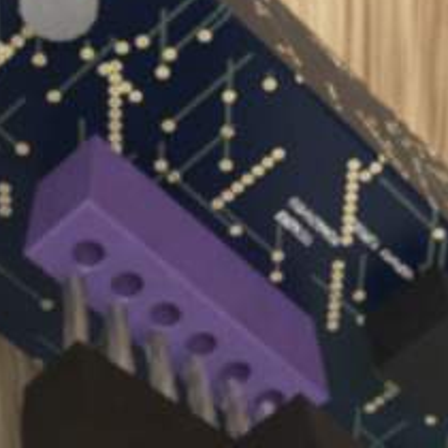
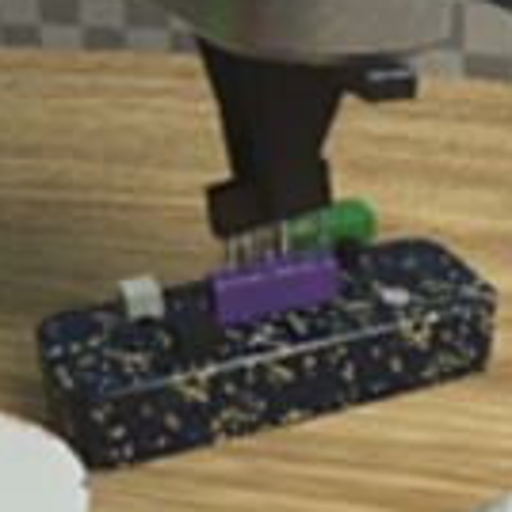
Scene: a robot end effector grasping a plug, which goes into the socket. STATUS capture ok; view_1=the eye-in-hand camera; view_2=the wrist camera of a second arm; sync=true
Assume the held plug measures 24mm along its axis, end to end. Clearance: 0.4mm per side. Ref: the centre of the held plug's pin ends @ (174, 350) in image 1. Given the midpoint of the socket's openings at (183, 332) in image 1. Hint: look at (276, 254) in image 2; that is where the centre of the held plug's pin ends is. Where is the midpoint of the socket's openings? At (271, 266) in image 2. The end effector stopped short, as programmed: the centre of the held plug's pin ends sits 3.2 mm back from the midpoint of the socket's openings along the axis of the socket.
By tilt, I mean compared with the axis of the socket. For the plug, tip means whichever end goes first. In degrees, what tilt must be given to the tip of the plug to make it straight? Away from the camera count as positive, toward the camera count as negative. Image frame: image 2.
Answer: -5°
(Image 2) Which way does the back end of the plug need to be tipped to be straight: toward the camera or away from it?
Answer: The back end needs to be tipped away from the camera.
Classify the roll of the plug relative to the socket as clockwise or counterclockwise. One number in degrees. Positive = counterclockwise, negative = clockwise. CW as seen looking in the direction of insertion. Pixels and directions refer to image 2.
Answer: 1
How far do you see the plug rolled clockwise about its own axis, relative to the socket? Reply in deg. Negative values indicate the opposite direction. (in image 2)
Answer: -1
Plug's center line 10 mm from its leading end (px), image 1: (190, 442)
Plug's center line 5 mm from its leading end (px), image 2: (274, 237)
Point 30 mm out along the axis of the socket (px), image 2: (269, 159)
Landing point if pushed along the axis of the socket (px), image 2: (276, 265)
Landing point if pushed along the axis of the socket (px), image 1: (174, 324)
